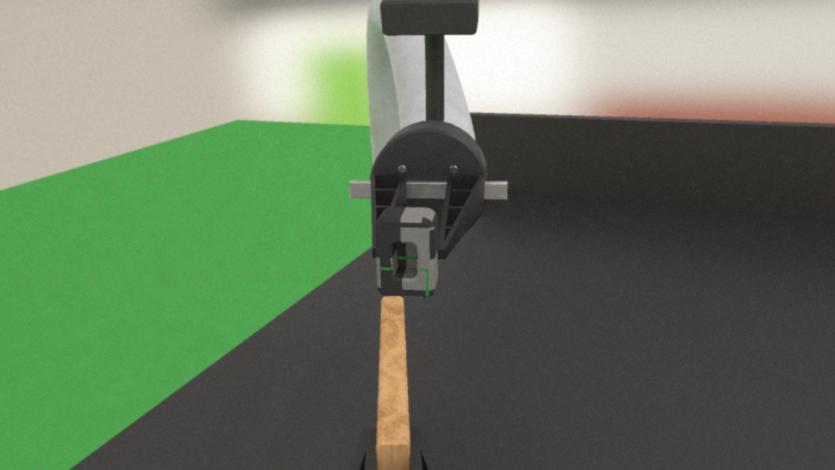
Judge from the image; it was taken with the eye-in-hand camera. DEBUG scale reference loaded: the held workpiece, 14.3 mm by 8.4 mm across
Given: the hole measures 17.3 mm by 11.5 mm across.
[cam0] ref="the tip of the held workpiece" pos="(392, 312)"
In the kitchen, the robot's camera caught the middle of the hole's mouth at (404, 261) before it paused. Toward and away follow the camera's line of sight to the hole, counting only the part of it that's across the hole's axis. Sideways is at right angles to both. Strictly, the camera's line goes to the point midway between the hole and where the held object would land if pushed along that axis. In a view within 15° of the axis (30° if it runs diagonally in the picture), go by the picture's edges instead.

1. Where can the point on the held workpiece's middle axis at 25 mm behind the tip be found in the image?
(392, 345)
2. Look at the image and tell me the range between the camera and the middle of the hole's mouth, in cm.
27.2 cm
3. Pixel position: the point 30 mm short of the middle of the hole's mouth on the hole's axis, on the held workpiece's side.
(393, 289)
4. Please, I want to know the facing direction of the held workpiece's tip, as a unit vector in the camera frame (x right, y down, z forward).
[-0.04, -0.34, 0.94]
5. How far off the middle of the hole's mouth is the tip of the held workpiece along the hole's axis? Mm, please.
45.6 mm
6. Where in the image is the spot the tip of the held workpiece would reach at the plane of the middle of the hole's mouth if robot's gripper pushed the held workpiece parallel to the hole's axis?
(409, 267)
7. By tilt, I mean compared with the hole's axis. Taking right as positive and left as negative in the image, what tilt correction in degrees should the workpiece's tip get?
9°
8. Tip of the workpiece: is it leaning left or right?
Left.
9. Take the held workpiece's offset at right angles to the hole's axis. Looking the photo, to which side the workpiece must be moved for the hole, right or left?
Left
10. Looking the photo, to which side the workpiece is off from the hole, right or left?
Right
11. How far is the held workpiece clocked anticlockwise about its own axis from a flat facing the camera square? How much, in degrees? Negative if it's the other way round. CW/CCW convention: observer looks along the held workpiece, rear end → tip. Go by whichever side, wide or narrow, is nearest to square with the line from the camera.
0
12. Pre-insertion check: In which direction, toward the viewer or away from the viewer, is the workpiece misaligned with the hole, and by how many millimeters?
Away from the viewer, 1.8 mm
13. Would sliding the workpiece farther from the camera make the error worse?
Yes
